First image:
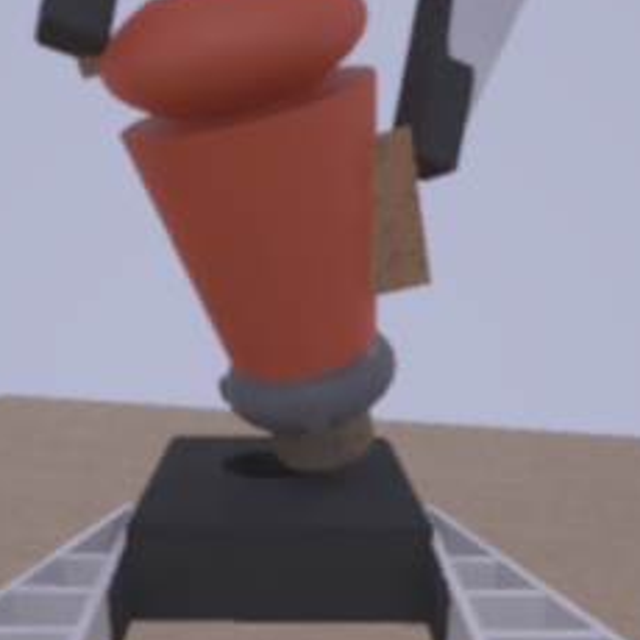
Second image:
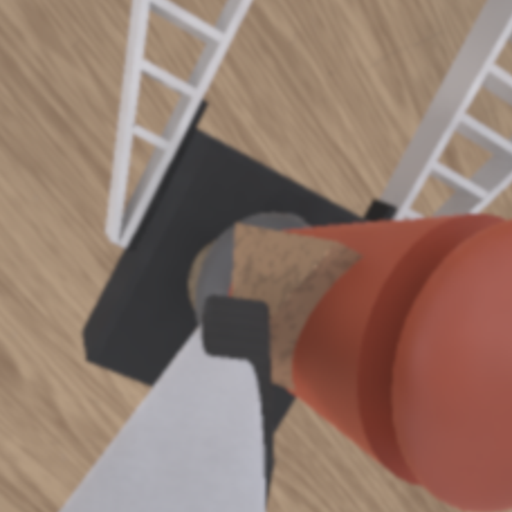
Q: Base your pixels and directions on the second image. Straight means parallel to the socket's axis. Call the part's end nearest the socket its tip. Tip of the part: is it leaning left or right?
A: Left.
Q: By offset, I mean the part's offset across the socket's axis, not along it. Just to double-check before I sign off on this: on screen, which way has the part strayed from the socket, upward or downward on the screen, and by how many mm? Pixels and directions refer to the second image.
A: Upward, 9.1 mm
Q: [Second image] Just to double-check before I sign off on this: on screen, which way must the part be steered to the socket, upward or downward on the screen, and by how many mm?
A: Downward, 9.1 mm
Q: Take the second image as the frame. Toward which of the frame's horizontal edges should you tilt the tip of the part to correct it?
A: Toward the top edge
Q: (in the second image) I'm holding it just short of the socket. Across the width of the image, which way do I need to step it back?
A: To the right.
